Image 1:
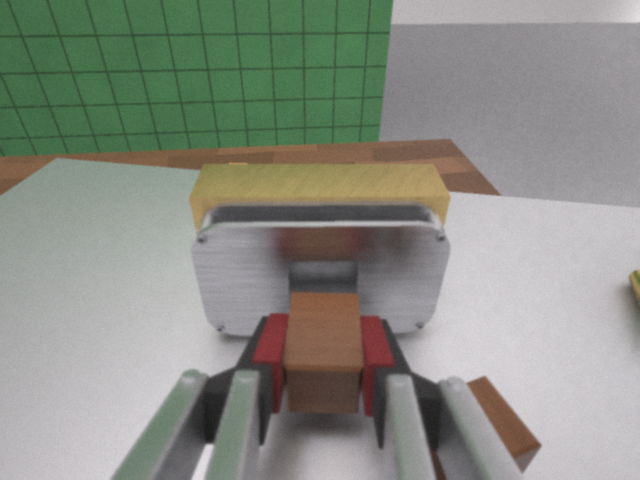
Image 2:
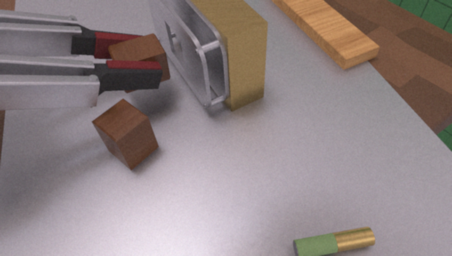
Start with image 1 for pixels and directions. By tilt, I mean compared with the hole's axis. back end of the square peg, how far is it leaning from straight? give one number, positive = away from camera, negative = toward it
-2.5°
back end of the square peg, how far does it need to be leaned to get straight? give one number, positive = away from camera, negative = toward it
+2.5°
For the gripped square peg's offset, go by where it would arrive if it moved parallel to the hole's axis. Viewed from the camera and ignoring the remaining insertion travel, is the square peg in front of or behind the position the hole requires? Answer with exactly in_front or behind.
behind
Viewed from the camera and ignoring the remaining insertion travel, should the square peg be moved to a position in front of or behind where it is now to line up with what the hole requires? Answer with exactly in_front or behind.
in_front
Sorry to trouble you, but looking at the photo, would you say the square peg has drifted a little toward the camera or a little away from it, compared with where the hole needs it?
away
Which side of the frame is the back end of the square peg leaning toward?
Left
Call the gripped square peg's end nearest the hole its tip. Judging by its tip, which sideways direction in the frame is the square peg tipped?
Right
